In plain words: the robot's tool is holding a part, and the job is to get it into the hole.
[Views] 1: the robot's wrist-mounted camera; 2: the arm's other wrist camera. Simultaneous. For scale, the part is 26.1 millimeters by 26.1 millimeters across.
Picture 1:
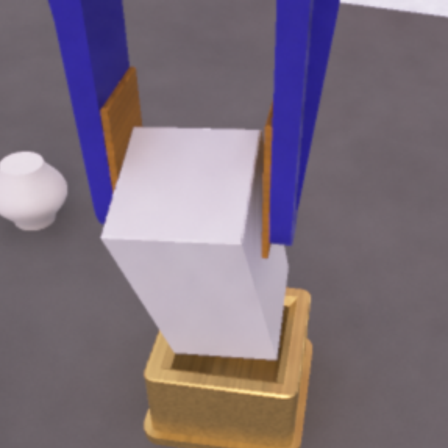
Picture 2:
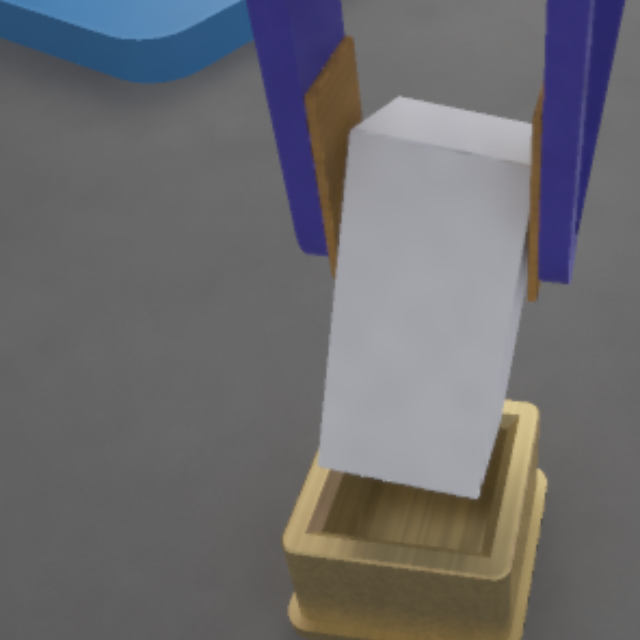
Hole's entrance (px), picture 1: [232, 330]
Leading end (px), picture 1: [233, 309]
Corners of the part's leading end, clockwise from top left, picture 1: [193, 263], [288, 268], [276, 360], [174, 353]
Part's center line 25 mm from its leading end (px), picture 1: [214, 261]
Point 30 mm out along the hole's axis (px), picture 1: [232, 243]
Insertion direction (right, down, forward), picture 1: [-0.05, 0.75, 0.66]
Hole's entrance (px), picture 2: [419, 470]
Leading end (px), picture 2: [416, 442]
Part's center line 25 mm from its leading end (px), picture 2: [435, 311]
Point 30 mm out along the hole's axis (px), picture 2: [407, 351]
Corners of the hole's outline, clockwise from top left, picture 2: [365, 404], [507, 421], [480, 546], [320, 525]
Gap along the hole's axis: 7.9 mm
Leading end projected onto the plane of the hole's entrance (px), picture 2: [418, 470]
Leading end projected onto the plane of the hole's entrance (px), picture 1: [233, 330]

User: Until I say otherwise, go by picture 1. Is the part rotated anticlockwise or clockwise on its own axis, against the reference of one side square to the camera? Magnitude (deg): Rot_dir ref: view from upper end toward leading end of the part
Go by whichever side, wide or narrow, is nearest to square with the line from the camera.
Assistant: 28 degrees clockwise

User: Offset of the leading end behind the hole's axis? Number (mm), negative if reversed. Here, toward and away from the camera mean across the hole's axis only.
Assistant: 0.1

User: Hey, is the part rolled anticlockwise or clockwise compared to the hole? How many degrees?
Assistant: 0 degrees

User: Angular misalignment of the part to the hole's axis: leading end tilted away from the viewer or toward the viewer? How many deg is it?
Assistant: 18 degrees away

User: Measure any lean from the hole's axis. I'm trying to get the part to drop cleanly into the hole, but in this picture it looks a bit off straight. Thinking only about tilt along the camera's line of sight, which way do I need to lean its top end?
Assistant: Away from the camera

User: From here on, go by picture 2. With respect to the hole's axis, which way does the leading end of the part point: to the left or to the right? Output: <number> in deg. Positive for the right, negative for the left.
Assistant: -12

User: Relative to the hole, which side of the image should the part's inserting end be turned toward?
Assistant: Right
